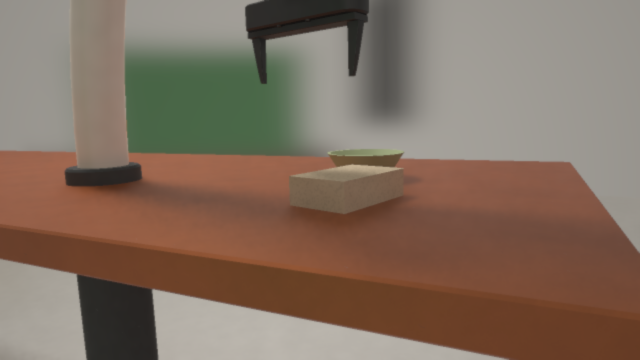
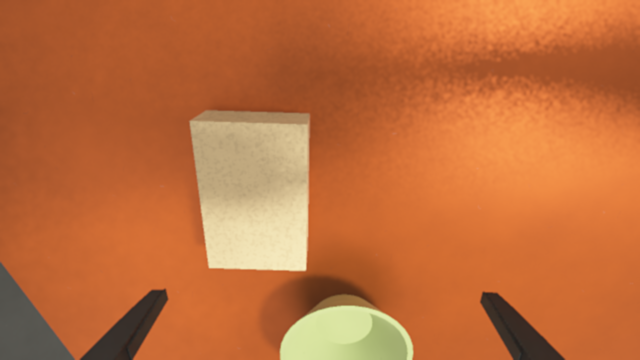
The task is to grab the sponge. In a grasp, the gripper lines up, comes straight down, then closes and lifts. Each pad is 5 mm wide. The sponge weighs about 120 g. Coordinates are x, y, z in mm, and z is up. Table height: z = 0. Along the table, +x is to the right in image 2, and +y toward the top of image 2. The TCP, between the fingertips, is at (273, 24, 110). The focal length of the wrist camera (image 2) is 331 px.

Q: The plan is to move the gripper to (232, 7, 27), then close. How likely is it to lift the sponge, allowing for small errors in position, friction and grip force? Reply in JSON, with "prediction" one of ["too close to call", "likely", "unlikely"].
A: {"prediction": "too close to call"}

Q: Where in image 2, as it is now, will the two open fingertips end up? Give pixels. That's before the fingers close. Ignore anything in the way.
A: (166, 213) and (342, 214)

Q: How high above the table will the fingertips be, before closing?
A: 27 mm

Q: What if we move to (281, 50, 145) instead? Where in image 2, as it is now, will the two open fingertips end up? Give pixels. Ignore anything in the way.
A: (108, 315) and (626, 320)

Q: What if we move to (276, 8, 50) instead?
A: (230, 233) and (430, 235)

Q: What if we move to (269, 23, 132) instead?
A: (118, 354) and (500, 359)

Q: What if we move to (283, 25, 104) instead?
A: (204, 278) and (504, 280)

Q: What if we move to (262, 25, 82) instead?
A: (171, 241) and (424, 243)

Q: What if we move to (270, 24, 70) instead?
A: (201, 228) and (434, 229)
